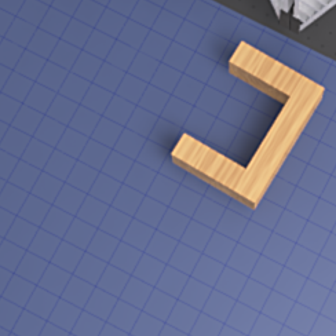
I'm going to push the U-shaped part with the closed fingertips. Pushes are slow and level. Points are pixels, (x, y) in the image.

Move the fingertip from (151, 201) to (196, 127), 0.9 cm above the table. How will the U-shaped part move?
It slides, and turns clockwise by about 15° (seen from above).
